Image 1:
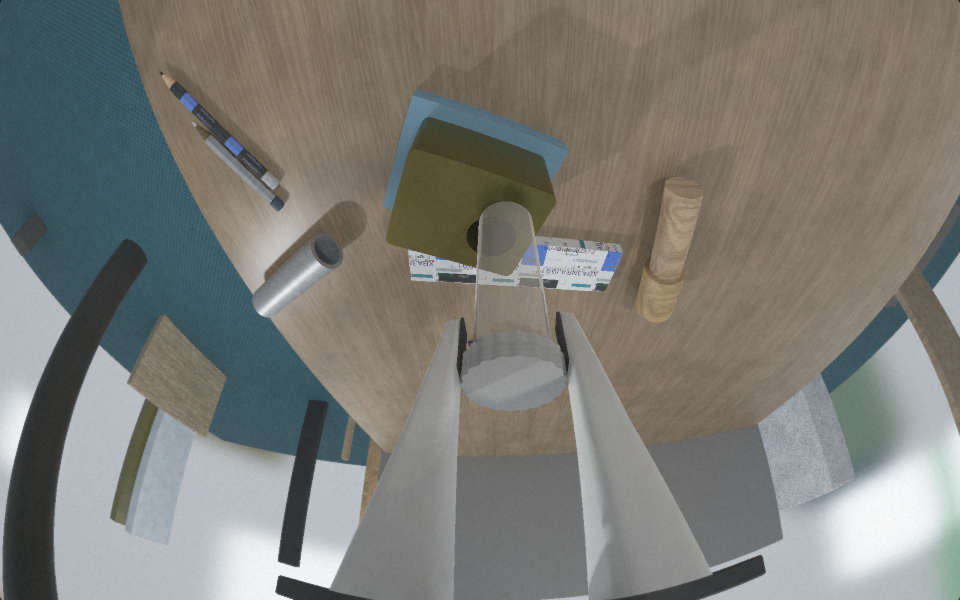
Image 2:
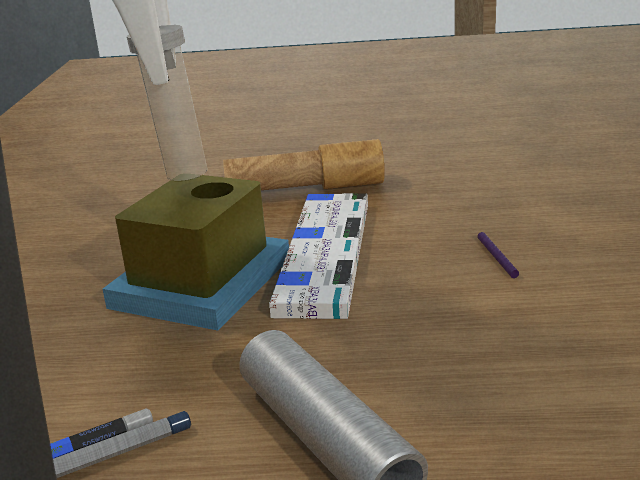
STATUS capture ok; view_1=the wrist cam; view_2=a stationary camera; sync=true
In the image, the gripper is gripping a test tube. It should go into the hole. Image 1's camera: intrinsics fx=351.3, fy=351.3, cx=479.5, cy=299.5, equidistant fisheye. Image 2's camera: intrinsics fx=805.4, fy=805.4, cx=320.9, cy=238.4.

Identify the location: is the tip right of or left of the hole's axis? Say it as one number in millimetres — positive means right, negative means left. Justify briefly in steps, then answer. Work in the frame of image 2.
Tip at [187, 174], hole at [212, 190]
Gap along the axis ≈ 9.6 mm
Pushed straight in, it lands at [189, 187]
Its miss has a component of 22.3 px left
Scale that way ≈ 1.49 px/mm
Offset = 22.3 / 1.49 = 15.0 mm
Answer: -15.0

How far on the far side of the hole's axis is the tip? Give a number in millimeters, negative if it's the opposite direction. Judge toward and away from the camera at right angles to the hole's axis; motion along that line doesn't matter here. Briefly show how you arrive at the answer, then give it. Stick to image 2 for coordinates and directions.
Image 2: tip at [187, 174], hole at [212, 190]
Image 1: tip at [505, 223], hole at [491, 237]
Let g be the gap along the axis, d the offset away from image 2's camera, and s the offset to the right in image 2
s ≈ -15.0 mm
In image 2 it looks 12.9 mm out along the axis: 0.93 g + 0.37 d + 0.01 s = 12.9
In image 1 it looks 7.6 mm across the axis (right is positive): 0.98 d + 0.21 s = 7.6
Solving: g = 9.7 mm, d = 11.0 mm
Answer: 11.0

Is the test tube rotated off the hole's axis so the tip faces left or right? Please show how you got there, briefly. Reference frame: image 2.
Tip at [187, 174]
50 mm back along its center line: [170, 103]
If it were straight, that would be at [177, 102]
The difference has a component of 6.1 px left
At about 1.55 px/mm, that's 6.1 / 1.55 = 3.9 mm
Its rear end leans asin(3.9 / 50) = 4° that way, so its tip points right
Answer: right
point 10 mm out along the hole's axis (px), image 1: [491, 248]
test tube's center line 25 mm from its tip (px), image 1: [507, 252]
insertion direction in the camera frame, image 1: [0.02, -0.76, 0.65]
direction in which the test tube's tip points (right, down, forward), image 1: [0.02, -0.70, 0.71]
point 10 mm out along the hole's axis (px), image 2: [210, 176]
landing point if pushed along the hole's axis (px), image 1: [505, 213]

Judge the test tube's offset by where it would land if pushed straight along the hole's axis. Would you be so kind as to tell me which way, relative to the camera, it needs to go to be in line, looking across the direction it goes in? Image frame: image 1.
Away from the camera

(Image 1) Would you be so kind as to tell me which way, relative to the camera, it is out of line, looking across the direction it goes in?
Toward the camera
